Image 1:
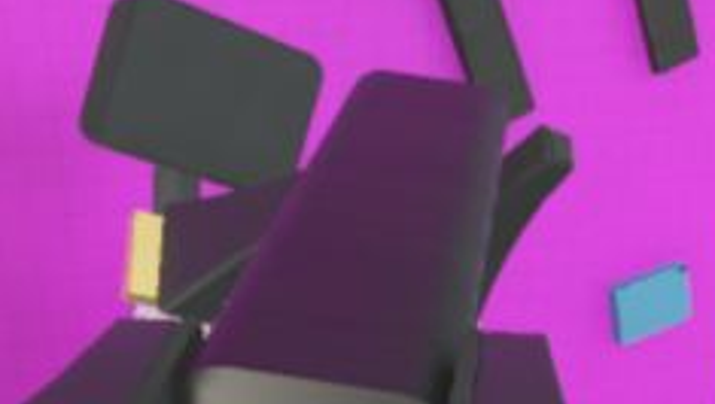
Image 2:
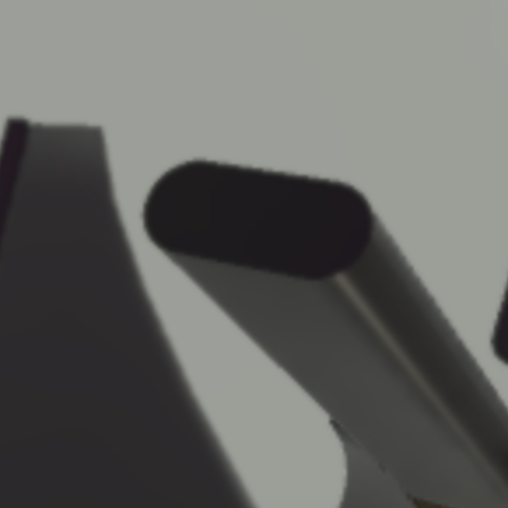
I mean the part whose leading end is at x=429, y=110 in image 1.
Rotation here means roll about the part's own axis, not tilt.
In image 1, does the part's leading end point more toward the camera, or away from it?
Away
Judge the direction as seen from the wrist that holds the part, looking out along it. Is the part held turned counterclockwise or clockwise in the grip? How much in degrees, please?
Clockwise, 7°
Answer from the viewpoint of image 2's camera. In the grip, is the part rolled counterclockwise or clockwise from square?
Counterclockwise
